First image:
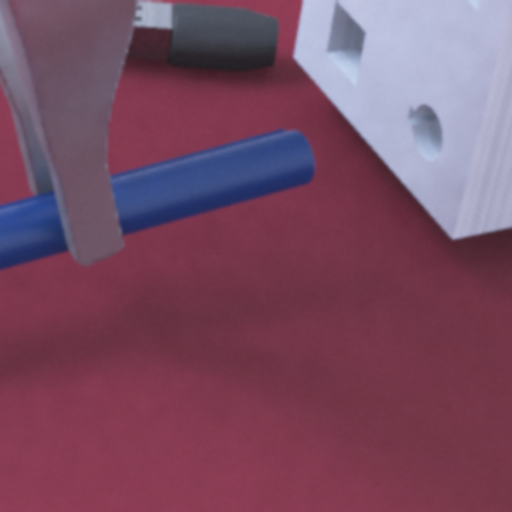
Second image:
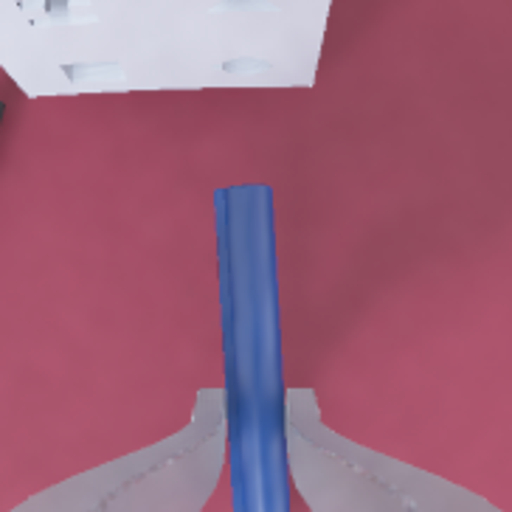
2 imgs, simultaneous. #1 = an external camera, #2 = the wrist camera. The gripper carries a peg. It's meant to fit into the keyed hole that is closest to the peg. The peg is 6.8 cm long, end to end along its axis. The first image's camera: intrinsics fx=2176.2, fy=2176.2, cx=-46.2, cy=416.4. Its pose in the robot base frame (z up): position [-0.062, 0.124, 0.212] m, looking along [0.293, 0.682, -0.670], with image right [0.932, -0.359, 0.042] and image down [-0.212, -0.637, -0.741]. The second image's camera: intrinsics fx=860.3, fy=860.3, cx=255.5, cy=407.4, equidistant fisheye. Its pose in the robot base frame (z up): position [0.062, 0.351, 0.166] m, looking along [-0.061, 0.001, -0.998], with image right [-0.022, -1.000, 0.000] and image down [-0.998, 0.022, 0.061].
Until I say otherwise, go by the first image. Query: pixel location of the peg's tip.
x=301, y=156
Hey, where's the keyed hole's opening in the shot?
x=427, y=132
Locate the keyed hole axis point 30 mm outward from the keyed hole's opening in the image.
x=250, y=166
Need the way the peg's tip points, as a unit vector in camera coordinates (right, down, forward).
[0.92, -0.28, 0.28]
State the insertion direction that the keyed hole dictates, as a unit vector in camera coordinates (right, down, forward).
[0.94, -0.21, 0.29]
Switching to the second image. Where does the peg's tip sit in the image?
x=247, y=187
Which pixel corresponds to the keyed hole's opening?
x=245, y=66
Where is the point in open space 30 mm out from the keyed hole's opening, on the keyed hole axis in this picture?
x=248, y=238
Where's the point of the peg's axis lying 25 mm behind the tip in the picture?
x=255, y=337
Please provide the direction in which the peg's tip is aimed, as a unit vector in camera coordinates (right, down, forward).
[-0.06, -0.99, -0.12]
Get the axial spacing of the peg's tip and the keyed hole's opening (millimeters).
21.4
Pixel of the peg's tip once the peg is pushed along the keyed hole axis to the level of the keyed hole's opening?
x=245, y=66
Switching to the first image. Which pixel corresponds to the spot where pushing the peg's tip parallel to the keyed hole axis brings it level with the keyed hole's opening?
x=427, y=132
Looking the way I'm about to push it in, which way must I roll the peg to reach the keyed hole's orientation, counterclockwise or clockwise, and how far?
Counterclockwise, 7°.
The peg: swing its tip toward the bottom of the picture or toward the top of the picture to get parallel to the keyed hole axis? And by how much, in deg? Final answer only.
4° down
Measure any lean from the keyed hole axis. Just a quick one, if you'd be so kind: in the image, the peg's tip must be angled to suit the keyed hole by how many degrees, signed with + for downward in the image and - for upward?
+4°
